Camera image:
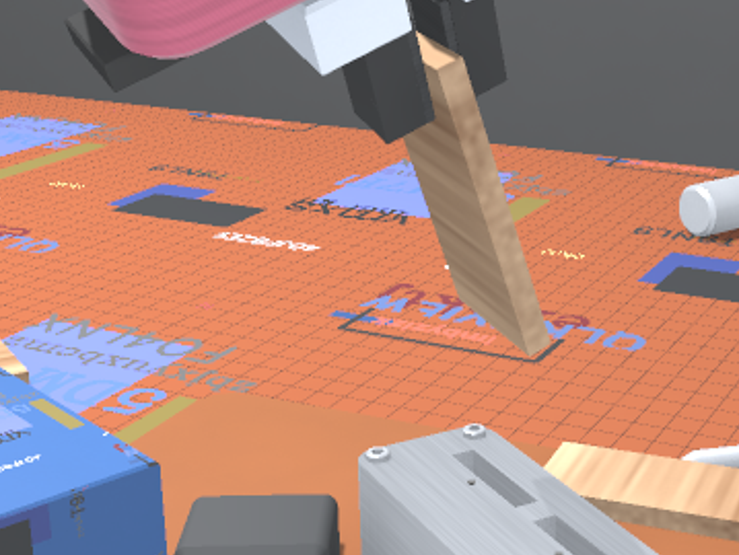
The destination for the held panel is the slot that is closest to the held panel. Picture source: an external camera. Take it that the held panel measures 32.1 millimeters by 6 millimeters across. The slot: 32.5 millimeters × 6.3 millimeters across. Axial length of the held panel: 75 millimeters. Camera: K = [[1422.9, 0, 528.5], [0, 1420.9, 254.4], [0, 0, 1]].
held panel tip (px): x=503, y=321
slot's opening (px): x=493, y=477
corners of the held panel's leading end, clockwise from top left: x=459, y=299, x=479, y=287, x=551, y=344, x=529, y=357
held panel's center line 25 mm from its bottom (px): x=475, y=236
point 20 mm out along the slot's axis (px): x=492, y=402
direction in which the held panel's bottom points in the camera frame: [0.24, 0.79, 0.57]

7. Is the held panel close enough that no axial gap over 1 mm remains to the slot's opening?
no
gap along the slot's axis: 43 mm
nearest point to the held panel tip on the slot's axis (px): x=492, y=314
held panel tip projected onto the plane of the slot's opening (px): x=503, y=485

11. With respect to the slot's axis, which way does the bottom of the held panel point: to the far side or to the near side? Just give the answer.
far side

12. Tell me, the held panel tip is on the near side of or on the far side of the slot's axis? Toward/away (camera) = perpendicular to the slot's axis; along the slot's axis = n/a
near side

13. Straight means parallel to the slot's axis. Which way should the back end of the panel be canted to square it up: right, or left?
It should be canted right.
